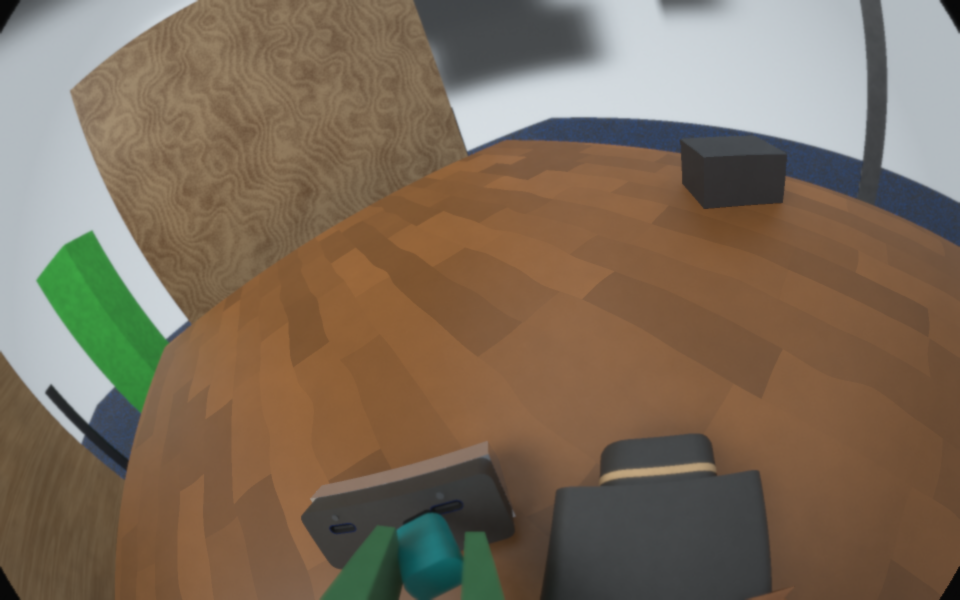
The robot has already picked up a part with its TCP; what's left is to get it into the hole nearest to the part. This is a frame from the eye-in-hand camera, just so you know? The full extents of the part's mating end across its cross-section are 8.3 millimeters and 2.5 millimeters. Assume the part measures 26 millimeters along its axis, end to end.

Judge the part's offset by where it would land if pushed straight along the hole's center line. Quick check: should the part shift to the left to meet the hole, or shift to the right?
It should shift to the right.

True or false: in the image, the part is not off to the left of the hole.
False

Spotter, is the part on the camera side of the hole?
No

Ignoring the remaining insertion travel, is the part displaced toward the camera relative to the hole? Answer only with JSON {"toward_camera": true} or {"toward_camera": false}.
{"toward_camera": false}

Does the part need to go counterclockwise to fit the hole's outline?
No

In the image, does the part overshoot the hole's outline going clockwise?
No.

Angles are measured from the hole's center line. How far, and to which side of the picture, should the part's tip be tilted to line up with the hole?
16° to the right

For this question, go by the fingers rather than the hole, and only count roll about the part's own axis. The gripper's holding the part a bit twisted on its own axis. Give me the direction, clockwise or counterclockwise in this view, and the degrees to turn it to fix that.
Clockwise, 28°

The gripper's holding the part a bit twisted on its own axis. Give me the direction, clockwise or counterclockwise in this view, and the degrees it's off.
Counterclockwise, 28°

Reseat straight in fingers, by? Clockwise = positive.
+28°

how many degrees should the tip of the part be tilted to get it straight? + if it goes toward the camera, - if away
+10°

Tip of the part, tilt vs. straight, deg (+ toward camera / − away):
-10°

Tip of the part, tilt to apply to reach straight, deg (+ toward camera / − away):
10°
